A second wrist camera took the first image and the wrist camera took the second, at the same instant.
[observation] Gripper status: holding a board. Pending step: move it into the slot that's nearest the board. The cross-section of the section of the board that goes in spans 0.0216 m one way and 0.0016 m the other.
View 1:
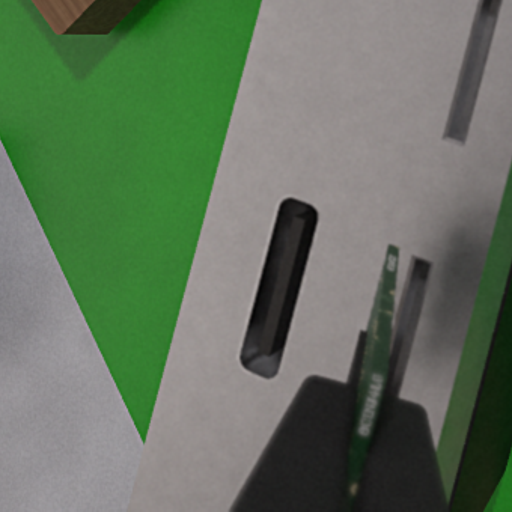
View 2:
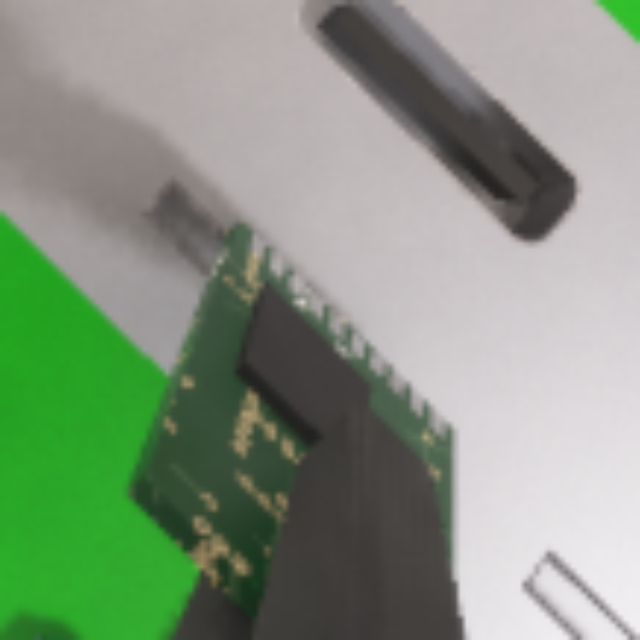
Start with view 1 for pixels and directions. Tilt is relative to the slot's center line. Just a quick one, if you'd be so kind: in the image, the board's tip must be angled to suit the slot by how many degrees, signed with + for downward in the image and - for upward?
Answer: +4°

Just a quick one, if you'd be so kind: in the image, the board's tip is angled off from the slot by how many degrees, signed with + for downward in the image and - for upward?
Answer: -4°

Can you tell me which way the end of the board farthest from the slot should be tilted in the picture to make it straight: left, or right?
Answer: Left

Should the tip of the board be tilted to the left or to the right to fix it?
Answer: The tip should be tilted to the right.

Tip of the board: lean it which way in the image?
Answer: Right

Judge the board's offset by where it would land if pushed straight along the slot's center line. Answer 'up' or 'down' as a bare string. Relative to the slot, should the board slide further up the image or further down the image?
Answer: down

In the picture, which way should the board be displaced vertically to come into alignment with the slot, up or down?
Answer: Down

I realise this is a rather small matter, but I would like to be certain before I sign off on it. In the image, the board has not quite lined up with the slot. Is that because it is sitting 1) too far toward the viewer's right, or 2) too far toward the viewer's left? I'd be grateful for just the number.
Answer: 2

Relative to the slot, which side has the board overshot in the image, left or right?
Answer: Left

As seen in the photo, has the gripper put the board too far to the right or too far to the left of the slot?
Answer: It has put it too far to the left.
